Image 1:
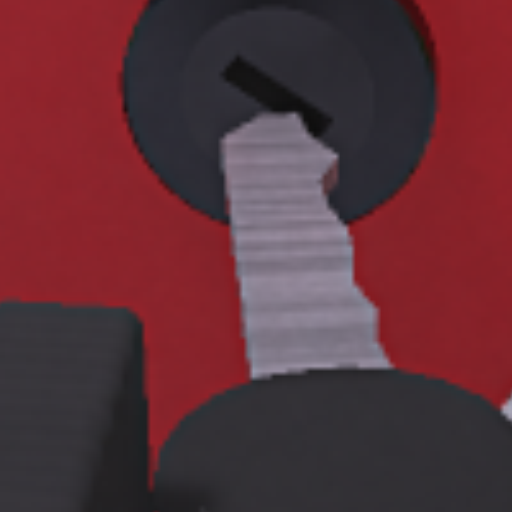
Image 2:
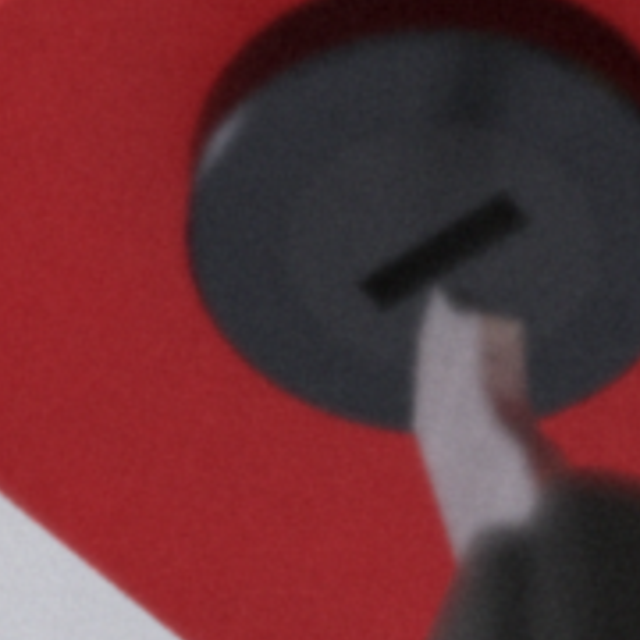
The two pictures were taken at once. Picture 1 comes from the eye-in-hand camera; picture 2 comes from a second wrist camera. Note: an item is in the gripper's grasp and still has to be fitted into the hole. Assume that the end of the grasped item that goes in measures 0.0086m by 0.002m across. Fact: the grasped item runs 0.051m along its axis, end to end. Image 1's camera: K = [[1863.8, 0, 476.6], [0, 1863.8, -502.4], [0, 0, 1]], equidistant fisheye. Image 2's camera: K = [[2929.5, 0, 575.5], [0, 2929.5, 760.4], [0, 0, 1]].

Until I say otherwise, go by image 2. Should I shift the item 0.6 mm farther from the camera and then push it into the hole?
Not yet. Swing the item's rear end 10° left and 7° farther from the camera, pivoting on its leading end. Twist it 35° clockwise, as seen from its rear end. Then make that move, and guide it straight in.

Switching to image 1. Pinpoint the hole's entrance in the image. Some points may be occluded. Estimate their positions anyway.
(277, 98)

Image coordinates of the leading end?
(279, 126)

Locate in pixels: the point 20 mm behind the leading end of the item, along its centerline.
(307, 286)

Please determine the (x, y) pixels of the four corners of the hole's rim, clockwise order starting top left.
(236, 54), (334, 119), (317, 141), (220, 76)

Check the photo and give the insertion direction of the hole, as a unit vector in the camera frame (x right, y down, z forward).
[-0.01, -0.07, 1.00]

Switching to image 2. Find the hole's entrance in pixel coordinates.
(442, 252)

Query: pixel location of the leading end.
(449, 313)

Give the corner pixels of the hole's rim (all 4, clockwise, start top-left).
(352, 282), (504, 190), (533, 221), (383, 312)

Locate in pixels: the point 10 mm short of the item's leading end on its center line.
(494, 439)

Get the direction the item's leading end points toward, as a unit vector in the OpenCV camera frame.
[-0.22, -0.65, 0.73]

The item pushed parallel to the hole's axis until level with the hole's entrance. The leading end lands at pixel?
(448, 242)

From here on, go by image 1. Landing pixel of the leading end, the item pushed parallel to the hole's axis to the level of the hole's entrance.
(285, 99)

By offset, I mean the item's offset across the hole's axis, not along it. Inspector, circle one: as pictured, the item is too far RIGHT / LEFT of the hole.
Right
